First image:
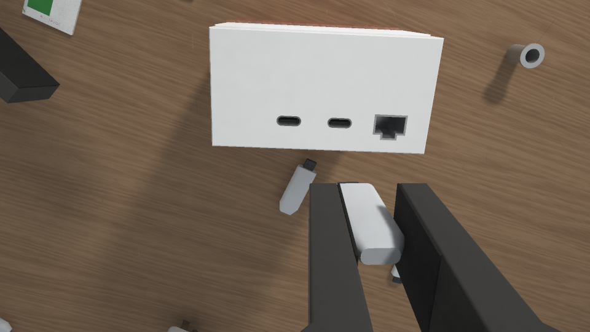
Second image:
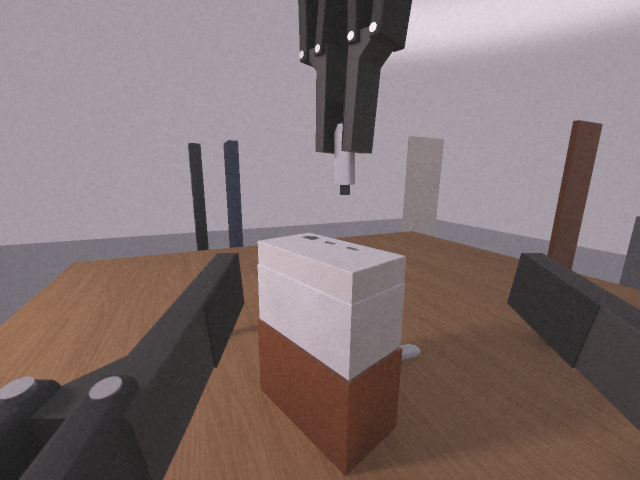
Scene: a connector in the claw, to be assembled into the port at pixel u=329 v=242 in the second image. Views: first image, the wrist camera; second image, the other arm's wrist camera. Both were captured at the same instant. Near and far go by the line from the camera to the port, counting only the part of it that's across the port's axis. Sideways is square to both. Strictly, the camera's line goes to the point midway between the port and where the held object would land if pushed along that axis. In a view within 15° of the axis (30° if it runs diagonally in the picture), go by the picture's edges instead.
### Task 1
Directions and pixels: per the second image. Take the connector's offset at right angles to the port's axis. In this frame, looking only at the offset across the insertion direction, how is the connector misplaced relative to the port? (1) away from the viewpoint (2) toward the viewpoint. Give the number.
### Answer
1
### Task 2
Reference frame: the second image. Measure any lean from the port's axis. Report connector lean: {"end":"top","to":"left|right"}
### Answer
{"end":"top","to":"left"}
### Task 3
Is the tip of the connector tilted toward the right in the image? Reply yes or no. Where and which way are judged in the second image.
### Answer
yes
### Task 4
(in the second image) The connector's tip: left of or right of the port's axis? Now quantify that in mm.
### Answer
9.5 mm right
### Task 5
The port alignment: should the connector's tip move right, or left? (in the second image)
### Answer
Left
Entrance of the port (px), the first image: (339, 123)
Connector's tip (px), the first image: (347, 184)
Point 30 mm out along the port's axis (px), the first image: (350, 145)
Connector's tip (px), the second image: (344, 194)
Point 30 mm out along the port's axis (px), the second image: (330, 198)
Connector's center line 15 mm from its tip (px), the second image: (344, 172)
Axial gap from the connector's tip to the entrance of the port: 32.1 mm
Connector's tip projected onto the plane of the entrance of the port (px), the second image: (343, 240)
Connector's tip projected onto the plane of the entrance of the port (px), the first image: (336, 154)
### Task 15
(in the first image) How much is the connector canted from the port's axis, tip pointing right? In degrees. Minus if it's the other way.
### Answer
-1.9
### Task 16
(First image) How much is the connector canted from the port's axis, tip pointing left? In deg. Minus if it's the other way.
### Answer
1.9
